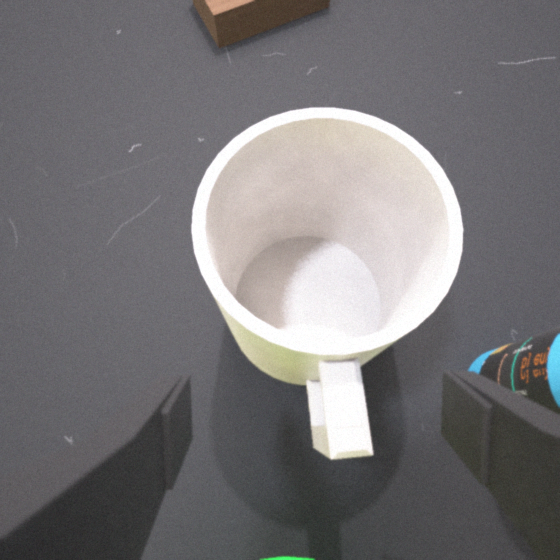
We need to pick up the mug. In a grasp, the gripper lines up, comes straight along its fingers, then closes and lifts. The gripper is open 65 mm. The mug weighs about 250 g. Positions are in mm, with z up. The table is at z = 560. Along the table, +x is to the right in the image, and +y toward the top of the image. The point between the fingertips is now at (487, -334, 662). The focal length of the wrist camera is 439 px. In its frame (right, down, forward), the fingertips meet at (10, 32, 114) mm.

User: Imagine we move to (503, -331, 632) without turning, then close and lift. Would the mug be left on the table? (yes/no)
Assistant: no

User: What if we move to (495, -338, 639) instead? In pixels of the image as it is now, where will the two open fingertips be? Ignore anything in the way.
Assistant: (231, 423) and (443, 420)

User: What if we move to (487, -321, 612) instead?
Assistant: (219, 376) and (390, 373)

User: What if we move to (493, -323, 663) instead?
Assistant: (215, 363) and (459, 359)
